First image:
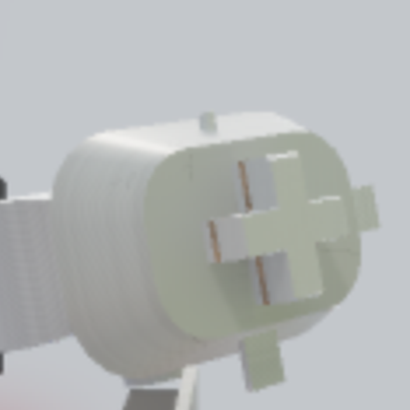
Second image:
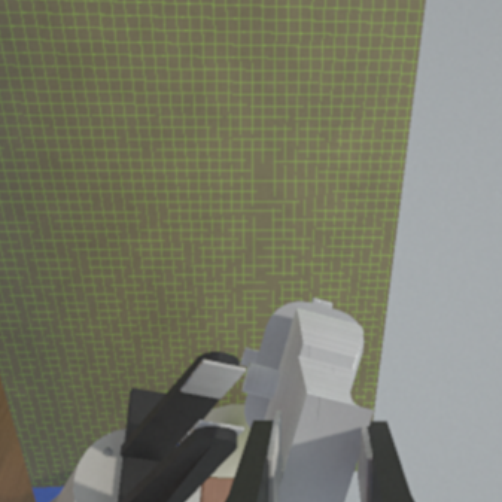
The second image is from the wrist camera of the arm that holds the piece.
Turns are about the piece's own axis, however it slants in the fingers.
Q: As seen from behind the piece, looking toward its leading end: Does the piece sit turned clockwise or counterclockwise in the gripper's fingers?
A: clockwise
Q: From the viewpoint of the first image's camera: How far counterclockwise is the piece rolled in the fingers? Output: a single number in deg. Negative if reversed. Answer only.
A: 16
